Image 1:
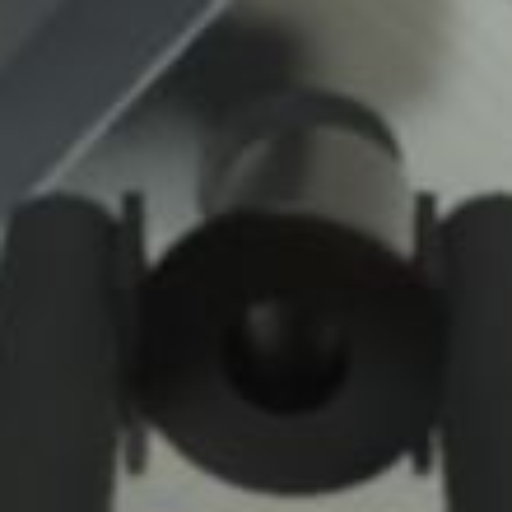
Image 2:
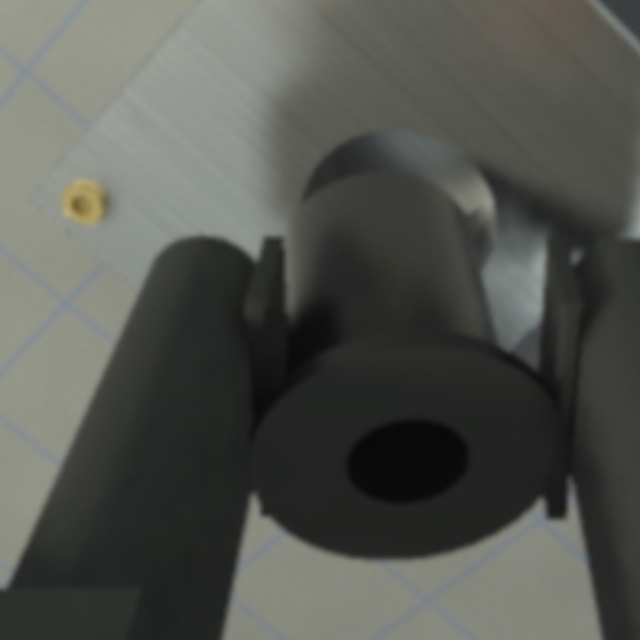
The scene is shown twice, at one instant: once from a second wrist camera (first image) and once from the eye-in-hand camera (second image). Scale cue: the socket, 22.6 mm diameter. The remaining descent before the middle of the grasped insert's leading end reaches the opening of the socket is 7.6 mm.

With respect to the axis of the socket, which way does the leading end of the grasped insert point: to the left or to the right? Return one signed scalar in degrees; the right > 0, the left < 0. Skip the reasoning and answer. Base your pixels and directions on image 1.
10
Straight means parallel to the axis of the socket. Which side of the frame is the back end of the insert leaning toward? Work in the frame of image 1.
Left
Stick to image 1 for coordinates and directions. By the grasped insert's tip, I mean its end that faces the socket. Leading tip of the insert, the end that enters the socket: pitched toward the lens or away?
Away
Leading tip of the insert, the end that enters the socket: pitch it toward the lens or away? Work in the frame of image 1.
Toward the lens
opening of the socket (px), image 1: (298, 180)
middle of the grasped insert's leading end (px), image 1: (318, 220)
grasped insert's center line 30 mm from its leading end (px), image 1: (286, 355)
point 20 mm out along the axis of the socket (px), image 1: (323, 296)
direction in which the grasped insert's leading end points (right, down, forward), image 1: [0.11, -0.42, 0.90]
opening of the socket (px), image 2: (397, 223)
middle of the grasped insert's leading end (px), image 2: (377, 251)
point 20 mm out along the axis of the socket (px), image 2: (371, 304)
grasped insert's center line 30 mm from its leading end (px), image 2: (406, 455)
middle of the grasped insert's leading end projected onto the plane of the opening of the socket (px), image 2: (387, 223)
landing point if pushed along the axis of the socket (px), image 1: (309, 179)
